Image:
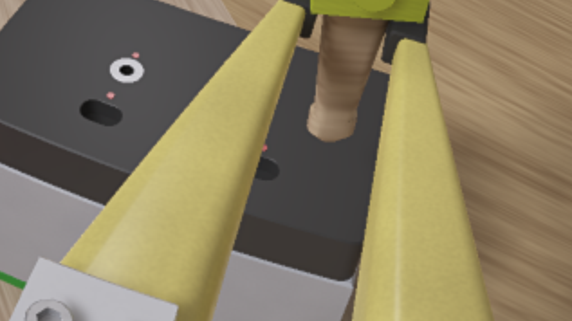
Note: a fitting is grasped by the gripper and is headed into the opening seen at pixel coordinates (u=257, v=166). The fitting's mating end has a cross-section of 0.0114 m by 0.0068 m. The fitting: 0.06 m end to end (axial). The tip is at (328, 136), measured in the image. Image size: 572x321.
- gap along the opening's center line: 26.6 mm
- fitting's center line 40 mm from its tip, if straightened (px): (364, 11)
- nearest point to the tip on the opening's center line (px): (270, 99)
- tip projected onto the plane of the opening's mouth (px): (310, 201)

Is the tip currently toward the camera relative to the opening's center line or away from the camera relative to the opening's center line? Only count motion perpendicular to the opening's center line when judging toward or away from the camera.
toward

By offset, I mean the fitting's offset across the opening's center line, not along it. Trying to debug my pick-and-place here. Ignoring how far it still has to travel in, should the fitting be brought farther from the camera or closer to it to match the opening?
Farther

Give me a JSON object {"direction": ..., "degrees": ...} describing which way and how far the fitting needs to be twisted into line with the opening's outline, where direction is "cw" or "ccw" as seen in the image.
{"direction": "cw", "degrees": 17}

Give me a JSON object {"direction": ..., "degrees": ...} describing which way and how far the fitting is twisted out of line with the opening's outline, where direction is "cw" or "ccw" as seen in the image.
{"direction": "ccw", "degrees": 17}

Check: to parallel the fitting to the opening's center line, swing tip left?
yes
